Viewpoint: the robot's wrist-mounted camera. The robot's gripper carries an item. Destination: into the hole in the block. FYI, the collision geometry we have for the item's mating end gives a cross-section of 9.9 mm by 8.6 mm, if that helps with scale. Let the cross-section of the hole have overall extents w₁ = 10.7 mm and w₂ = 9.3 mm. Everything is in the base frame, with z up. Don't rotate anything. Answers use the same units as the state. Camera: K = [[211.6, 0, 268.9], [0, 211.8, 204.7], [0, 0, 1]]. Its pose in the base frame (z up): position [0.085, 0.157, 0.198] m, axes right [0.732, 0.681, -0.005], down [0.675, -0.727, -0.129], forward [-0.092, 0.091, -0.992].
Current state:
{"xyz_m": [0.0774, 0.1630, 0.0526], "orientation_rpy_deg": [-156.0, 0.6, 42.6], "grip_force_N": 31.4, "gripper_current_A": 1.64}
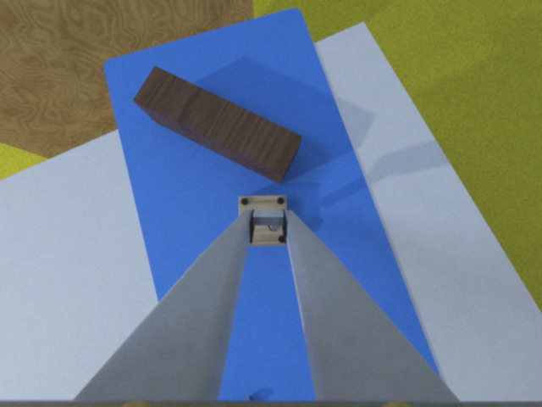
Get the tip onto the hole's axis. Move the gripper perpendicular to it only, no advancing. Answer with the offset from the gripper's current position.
[-0.0006, -0.0007, 0.0000]

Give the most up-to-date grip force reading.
31.4 N

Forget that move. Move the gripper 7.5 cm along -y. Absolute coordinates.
[0.0774, 0.0880, 0.0526]
